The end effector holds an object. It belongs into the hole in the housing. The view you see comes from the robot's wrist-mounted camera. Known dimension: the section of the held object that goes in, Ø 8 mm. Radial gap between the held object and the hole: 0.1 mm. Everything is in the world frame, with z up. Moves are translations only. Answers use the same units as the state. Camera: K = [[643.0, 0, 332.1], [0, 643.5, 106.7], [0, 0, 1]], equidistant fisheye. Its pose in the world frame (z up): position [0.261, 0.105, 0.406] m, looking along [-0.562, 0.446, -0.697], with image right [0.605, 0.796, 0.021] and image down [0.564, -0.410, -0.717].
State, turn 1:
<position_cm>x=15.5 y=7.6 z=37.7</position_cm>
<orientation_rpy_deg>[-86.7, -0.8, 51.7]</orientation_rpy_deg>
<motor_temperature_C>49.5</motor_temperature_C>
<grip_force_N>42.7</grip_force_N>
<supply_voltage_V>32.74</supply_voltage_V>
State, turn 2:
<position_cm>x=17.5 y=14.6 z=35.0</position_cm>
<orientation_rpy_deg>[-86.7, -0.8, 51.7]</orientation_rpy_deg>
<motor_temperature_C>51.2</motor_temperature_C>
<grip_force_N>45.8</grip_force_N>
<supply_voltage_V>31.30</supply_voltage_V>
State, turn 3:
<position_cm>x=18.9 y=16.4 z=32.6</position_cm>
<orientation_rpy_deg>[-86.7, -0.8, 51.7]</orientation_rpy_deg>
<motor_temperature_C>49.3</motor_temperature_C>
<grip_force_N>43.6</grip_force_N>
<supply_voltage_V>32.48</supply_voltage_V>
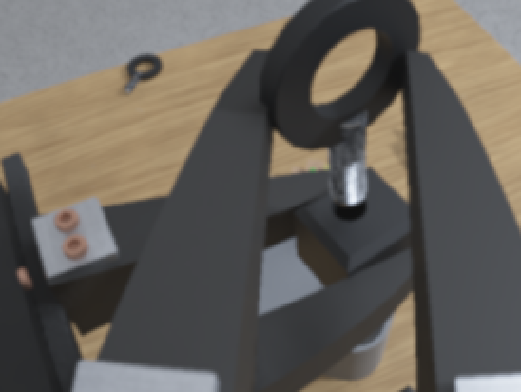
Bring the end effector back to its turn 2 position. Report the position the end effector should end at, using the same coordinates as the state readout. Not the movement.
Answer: x=17.5 y=14.6 z=35.0
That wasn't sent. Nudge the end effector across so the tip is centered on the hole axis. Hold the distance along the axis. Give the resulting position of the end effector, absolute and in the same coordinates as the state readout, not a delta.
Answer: x=18.8 y=16.5 z=32.6
